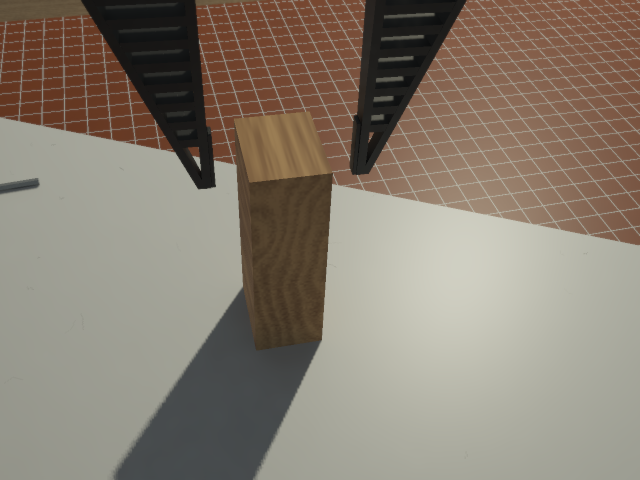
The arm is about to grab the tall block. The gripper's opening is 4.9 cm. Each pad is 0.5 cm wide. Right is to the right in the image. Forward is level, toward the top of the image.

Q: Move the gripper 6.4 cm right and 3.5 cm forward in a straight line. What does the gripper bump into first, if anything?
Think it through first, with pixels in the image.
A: Path of the gripper's tip: (284, 177) to (449, 126)
Height above the table: 9.0 cm to 9.0 cm
After 1.2 cm, a finger hits the tall block at (244, 158).
Answer: The tall block
